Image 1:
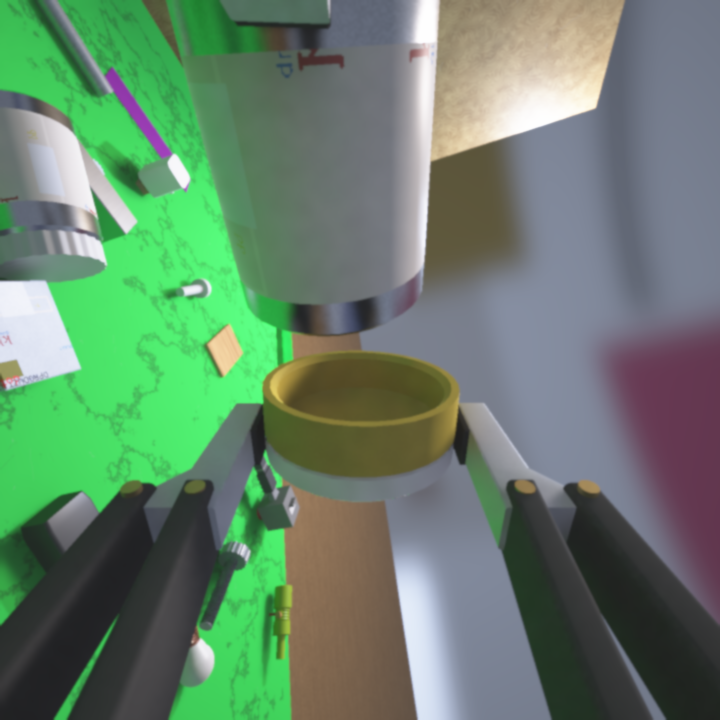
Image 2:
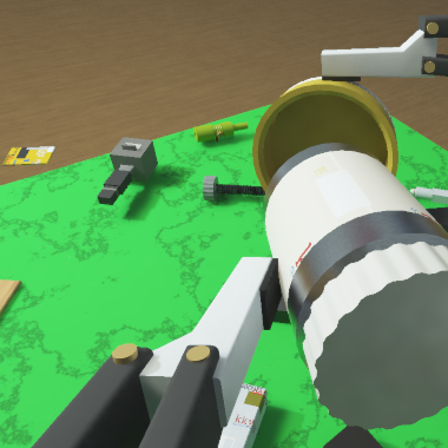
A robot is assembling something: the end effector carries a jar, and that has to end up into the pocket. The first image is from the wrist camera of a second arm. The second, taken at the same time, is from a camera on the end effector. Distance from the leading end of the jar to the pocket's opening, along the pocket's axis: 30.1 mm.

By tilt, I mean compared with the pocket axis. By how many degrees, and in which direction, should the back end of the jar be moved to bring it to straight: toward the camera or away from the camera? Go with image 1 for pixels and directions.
20°, away from the camera
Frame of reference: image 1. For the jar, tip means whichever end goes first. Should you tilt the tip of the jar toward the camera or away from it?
toward
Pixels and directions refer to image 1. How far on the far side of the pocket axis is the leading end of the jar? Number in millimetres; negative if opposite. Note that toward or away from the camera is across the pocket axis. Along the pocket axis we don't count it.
-4.7
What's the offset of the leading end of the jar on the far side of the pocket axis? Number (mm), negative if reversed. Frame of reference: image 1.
-4.7
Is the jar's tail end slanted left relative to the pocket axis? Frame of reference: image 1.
Yes
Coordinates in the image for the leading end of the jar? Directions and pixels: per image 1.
(334, 289)
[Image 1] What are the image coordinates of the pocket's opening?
(360, 379)
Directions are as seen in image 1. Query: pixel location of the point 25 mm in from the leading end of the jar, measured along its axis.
(325, 202)
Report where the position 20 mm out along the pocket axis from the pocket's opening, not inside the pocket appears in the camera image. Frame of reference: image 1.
(362, 320)
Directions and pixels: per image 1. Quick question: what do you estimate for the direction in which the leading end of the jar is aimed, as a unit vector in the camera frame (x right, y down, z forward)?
[0.05, 0.78, 0.63]
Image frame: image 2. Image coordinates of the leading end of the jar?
(329, 204)
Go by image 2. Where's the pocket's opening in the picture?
(325, 159)
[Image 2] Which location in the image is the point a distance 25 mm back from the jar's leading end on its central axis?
(347, 237)
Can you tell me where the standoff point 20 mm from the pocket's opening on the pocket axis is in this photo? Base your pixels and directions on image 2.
(319, 174)
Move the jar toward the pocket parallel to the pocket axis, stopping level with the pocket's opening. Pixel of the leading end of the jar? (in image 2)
(336, 177)
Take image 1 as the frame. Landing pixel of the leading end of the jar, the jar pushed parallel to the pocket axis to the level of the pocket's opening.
(334, 384)
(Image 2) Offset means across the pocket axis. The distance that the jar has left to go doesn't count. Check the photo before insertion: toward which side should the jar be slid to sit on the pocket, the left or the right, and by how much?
The left, 7.1 mm
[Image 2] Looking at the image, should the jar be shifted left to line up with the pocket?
Yes
